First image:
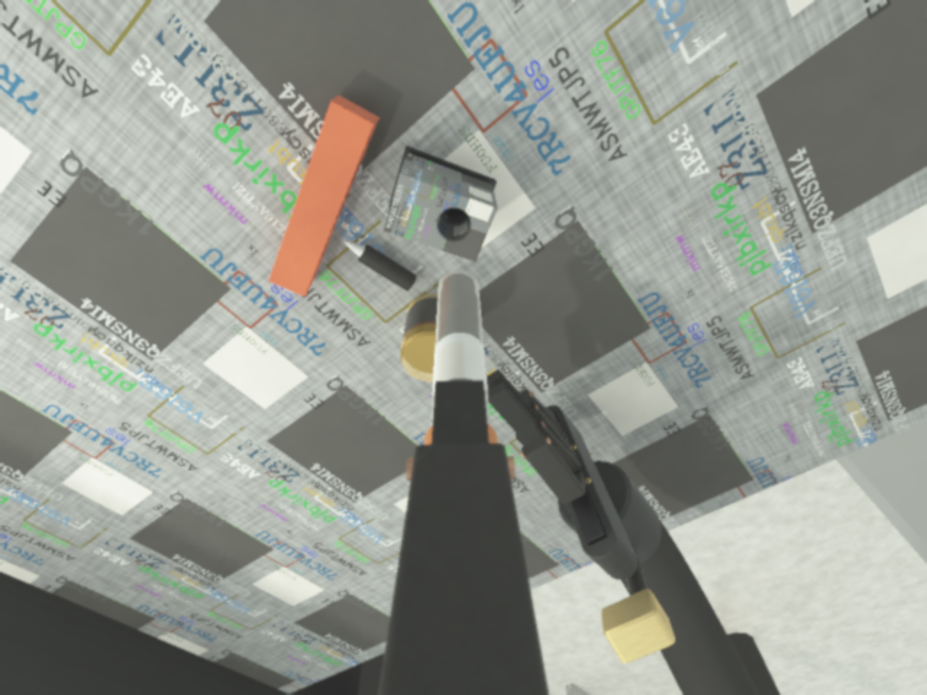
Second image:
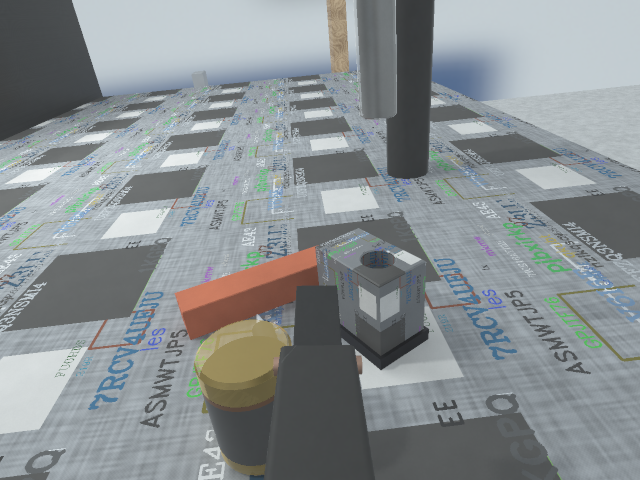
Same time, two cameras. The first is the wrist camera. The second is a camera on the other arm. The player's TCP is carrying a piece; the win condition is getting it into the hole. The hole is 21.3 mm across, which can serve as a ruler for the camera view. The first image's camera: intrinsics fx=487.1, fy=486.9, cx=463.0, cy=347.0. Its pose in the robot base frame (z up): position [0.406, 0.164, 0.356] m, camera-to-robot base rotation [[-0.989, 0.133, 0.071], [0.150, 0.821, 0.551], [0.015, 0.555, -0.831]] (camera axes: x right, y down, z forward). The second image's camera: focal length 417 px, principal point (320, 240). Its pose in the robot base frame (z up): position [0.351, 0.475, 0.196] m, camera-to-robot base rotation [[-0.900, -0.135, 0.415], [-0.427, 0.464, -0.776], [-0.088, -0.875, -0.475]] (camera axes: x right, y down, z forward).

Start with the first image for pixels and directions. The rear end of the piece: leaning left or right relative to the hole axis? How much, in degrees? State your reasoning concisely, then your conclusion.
Tip at (458, 287)
50 mm back along its center line: (459, 348)
If it were straight, that would be at (459, 344)
The difference has a component of 0.1 px right
At about 2.56 px/mm, that's 0.1 / 2.56 = 0.0 mm
Its rear end leans asin(0.0 / 50) = 0° that way
=> 0°
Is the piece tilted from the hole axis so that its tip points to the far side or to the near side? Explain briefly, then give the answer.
Tip at (458, 287)
50 mm back along its center line: (459, 348)
If it were straight, that would be at (459, 344)
The difference has a component of 3.5 px to the far side
At about 2.13 px/mm, that's 3.5 / 2.13 = 1.6 mm
Its rear end leans asin(1.6 / 50) = 2° that way, so its tip points to the near side
=> Near side
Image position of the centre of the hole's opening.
(454, 224)
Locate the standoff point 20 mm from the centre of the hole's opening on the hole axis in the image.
(454, 236)
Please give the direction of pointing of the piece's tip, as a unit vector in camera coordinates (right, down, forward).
[-0.02, -0.58, 0.81]
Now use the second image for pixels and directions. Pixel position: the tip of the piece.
(378, 115)
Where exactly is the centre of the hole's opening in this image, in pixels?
(378, 258)
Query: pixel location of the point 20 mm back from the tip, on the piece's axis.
(376, 74)
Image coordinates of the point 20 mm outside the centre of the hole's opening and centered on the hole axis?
(377, 229)
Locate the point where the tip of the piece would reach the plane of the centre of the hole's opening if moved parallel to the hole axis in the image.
(381, 259)
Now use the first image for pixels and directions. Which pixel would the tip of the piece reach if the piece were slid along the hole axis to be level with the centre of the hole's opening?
(457, 224)
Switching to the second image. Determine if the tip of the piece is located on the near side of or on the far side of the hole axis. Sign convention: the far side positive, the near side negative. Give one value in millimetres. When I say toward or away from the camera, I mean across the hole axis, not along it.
-0.7
